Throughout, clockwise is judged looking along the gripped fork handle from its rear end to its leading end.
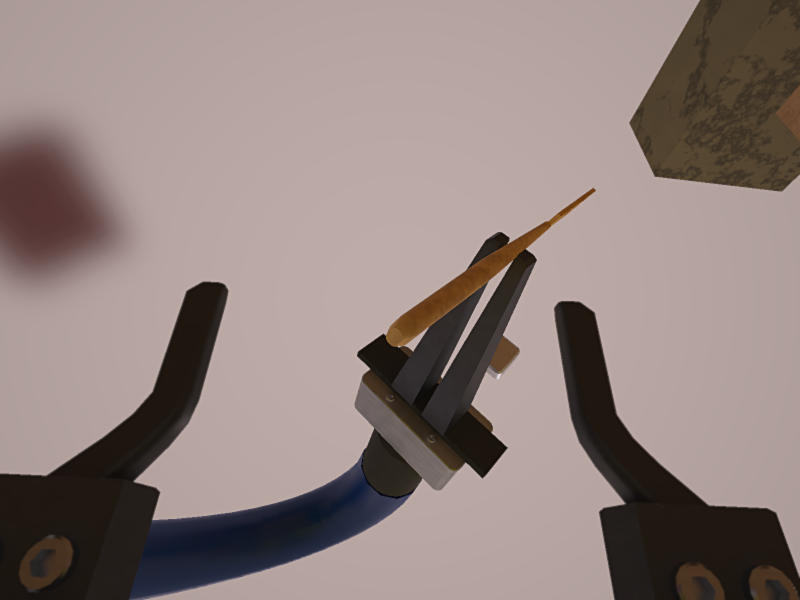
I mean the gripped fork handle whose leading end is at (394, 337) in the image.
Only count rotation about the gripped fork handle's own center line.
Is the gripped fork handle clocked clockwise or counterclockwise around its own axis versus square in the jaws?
counterclockwise
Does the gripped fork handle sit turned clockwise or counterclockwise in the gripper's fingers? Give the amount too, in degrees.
17.4 degrees counterclockwise
